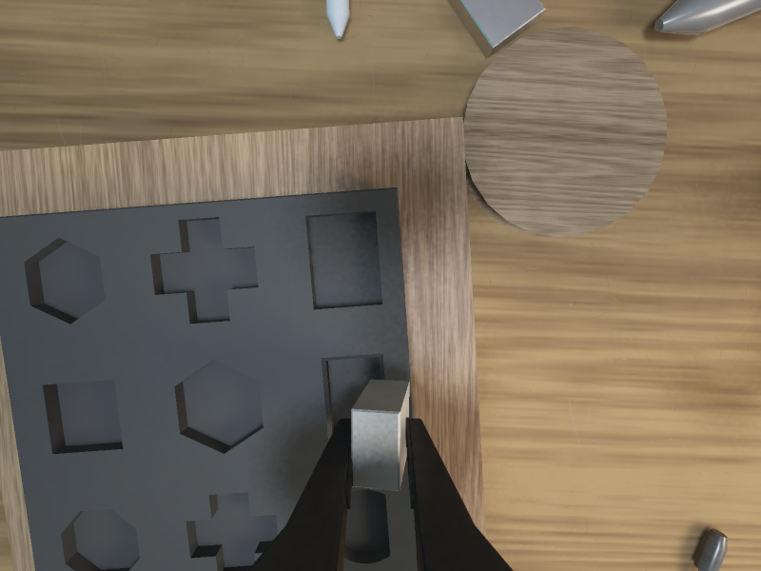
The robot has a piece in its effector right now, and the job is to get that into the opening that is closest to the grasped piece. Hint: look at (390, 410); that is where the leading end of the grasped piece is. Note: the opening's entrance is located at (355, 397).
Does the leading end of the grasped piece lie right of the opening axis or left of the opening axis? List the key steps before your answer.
Leading end at (390, 410), opening at (355, 397)
Gap along the axis ≈ 6.7 mm
Pushed straight in, it lands at (389, 404)
Its miss has a component of 34.4 px right
Scale that way ≈ 2.52 px/mm
Offset = 34.4 / 2.52 = 13.7 mm
So: right
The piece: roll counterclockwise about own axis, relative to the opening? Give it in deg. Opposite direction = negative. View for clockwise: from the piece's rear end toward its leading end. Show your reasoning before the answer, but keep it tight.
Across its leading end, its midline runs from (372, 409) to (407, 412)
Matched to the opening, that would run from (372, 411) to (407, 410)
So it's rolled about 4° clockwise
So: -4
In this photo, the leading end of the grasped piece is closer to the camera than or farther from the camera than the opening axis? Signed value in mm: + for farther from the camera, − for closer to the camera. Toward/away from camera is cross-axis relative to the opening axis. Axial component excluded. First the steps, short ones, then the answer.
Leading end at (390, 410), opening at (355, 397)
Gap along the axis ≈ 6.7 mm
Pushed straight in, it lands at (389, 404)
Its miss has a component of 5.3 px farther from the camera
Scale that way ≈ 2.46 px/mm
Offset = 5.3 / 2.46 = 2.2 mm
So: 2.2
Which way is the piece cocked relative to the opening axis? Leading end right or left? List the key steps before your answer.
Leading end at (390, 410)
30 mm back along its center line: (376, 446)
If it were straight, that would be at (392, 450)
The difference has a component of 16.1 px left
At about 3.31 px/mm, that's 16.1 / 3.31 = 4.9 mm
Its rear end leans asin(4.9 / 30) = 9° that way, so its leading end points right
So: right
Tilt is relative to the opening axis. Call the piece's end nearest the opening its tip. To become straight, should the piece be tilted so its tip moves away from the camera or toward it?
It should be tilted so its tip moves toward the camera.
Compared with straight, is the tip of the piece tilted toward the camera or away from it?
The tip is tilted 2° away from the camera.
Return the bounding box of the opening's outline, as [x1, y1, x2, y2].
[325, 357, 384, 436]
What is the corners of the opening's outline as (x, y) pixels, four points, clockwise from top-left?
(325, 361), (379, 357), (384, 432), (331, 436)
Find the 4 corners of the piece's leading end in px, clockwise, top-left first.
(372, 380), (408, 382), (407, 441), (372, 439)
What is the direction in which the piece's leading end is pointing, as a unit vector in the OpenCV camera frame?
[0.16, -0.04, 0.99]
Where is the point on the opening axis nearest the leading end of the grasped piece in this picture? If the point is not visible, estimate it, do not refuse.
(354, 403)
